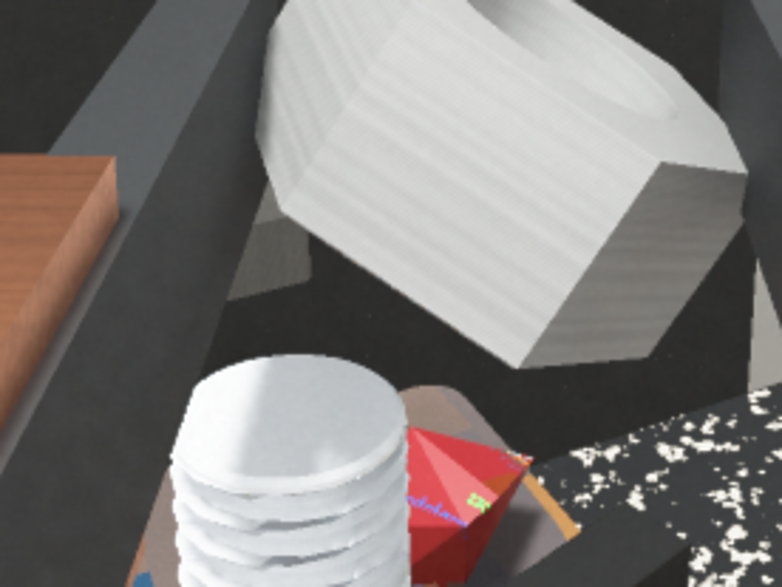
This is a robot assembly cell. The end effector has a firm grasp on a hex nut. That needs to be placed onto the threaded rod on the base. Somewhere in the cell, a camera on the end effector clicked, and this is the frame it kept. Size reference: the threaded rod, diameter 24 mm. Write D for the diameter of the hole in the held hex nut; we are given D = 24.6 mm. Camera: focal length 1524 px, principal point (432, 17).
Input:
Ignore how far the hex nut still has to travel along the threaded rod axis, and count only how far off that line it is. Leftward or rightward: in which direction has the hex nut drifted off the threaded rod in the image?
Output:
Rightward

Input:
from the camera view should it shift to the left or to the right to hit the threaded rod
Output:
to the left

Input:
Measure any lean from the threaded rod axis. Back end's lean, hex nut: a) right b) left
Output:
a

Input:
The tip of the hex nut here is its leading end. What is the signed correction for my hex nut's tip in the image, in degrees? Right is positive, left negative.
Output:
32°

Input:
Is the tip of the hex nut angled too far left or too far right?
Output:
Too far left

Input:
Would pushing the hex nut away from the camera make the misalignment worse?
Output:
No

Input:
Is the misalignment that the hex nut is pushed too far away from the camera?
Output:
No

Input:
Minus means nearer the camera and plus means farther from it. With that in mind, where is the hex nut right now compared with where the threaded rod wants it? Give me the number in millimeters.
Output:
-5.3 mm
